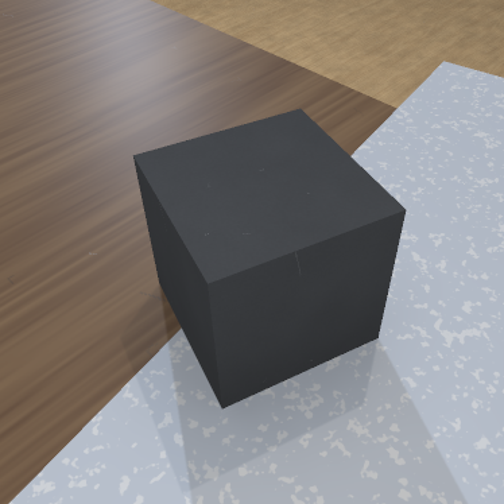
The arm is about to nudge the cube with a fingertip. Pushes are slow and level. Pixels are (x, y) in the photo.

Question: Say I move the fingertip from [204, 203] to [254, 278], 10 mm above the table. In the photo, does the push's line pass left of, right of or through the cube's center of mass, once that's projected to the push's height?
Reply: Through it

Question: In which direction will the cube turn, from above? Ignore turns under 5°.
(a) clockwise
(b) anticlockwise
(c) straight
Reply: c
